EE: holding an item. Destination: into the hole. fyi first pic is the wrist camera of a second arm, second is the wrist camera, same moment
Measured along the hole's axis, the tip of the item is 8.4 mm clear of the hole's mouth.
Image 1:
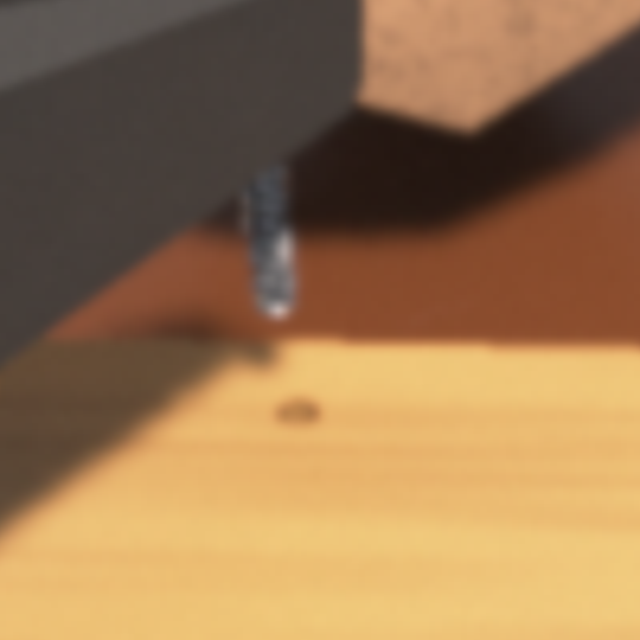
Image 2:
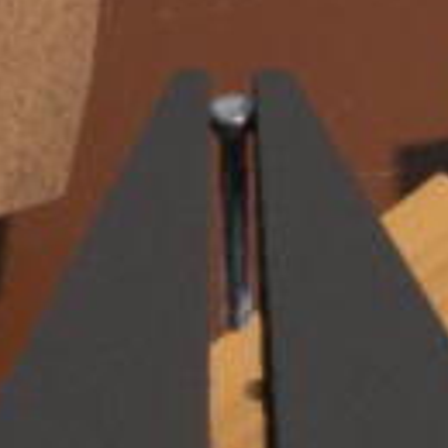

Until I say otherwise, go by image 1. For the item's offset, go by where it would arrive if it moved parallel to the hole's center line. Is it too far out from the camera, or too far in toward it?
Too far out from the camera, 2 mm.
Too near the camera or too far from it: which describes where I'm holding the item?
Too far from it.
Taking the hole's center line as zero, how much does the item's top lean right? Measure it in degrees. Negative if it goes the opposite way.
-2
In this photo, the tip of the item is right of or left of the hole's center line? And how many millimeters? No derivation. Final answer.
Left, 1 mm
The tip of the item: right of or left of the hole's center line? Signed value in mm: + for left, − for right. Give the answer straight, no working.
1
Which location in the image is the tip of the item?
[275, 304]
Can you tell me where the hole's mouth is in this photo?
[298, 412]
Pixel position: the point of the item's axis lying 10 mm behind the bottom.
[264, 187]
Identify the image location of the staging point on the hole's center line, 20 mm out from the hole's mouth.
[286, 183]
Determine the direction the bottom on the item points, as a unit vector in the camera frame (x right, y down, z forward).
[0.03, 0.82, 0.57]
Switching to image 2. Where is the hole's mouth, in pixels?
[258, 390]
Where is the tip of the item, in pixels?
[236, 323]
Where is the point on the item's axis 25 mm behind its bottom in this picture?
[232, 121]
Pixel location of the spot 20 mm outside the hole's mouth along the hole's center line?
[259, 231]
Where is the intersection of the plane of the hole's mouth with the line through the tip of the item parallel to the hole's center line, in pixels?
[235, 389]
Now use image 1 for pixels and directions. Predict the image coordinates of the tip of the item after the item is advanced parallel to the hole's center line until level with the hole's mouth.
[280, 395]
